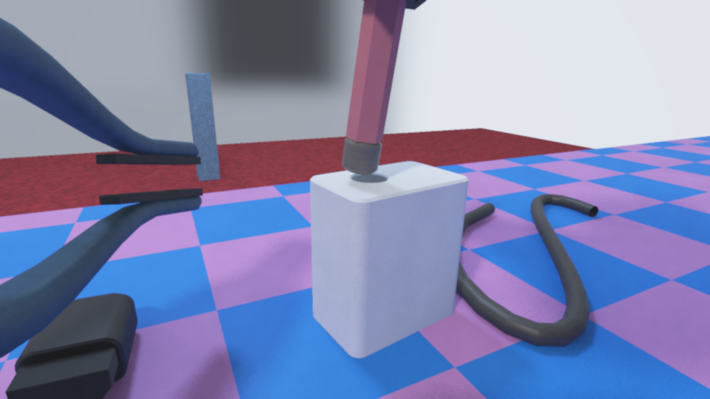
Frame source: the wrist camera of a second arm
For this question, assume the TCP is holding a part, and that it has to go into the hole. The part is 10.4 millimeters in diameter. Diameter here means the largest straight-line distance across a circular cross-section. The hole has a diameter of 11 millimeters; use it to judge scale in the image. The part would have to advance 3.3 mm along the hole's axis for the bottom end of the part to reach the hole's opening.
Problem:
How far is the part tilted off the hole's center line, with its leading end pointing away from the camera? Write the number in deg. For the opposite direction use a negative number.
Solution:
+3
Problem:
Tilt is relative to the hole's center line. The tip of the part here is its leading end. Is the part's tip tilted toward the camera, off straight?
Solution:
No.
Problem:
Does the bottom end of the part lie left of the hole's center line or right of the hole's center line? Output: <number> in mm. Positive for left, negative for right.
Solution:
+3.1
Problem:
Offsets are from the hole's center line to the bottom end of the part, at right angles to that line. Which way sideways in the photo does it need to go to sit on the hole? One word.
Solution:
right
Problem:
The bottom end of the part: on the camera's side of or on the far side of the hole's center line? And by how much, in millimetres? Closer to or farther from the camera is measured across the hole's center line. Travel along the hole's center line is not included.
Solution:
Camera's side, 3.9 mm
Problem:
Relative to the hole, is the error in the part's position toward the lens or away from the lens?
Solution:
Toward the lens
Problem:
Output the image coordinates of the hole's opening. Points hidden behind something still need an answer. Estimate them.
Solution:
(369, 177)
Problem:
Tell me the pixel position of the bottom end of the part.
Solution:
(359, 169)
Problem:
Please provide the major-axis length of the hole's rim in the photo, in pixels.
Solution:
37 px
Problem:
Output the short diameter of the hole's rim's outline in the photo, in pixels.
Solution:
10 px
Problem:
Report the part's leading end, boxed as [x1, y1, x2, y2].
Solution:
[344, 165, 373, 174]
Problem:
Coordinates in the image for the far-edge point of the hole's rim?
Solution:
(369, 172)
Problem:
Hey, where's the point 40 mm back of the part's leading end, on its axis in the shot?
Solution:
(382, 17)
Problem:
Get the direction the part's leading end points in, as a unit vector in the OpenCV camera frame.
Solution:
[-0.14, 0.92, 0.37]
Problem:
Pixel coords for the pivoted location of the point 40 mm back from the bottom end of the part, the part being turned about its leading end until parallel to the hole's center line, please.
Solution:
(362, 16)
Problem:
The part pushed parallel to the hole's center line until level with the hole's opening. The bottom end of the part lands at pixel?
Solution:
(359, 180)
